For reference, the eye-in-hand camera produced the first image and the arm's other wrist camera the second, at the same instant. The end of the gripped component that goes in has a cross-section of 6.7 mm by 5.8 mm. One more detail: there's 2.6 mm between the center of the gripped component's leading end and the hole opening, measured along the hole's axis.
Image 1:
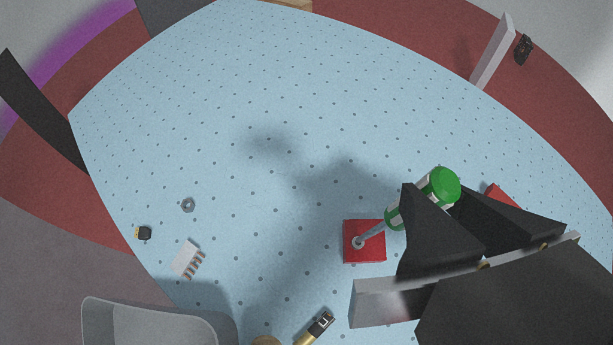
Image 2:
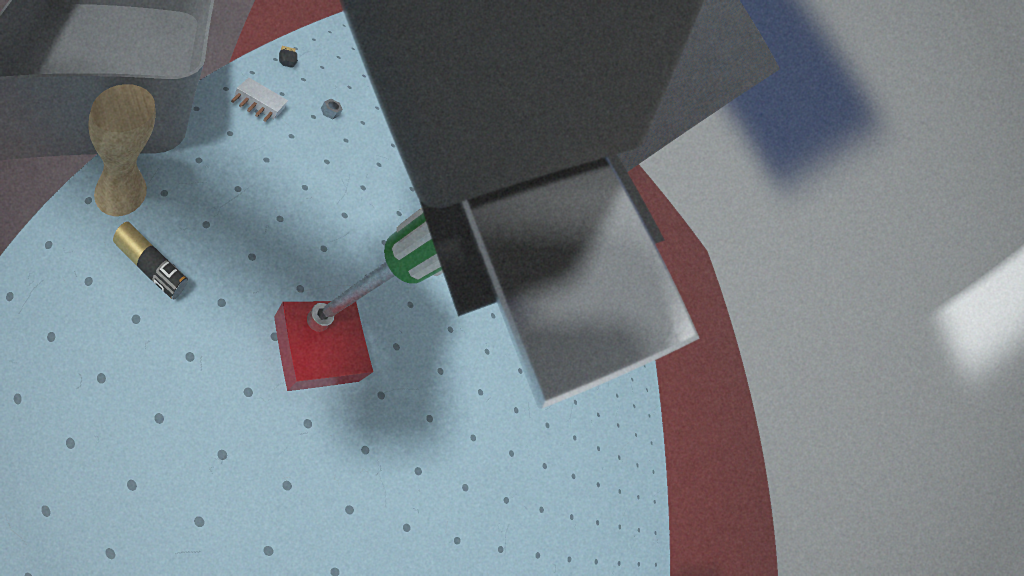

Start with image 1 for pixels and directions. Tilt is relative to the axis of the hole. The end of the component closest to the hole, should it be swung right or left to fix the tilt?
It should be swung right.

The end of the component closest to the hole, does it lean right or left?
It leans left.

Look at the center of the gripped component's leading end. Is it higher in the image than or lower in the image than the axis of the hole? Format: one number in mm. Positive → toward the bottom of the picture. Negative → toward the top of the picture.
-2

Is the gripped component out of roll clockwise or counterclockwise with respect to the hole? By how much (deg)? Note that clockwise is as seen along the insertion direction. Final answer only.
2 deg counterclockwise
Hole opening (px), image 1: (358, 242)
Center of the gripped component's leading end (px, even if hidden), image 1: (358, 240)
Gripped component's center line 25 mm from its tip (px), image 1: (368, 234)
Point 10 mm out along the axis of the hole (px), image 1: (360, 240)
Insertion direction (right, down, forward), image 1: [0.01, 0.46, 0.89]
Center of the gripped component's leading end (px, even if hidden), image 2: (328, 311)
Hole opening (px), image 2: (323, 313)
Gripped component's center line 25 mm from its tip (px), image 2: (347, 298)
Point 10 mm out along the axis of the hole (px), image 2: (329, 305)
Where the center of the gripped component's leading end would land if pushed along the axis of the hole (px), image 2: (326, 313)
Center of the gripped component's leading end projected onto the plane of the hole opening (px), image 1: (358, 240)

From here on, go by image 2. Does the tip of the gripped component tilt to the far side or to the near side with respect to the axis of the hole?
Far side

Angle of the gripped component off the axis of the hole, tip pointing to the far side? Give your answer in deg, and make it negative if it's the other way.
+6
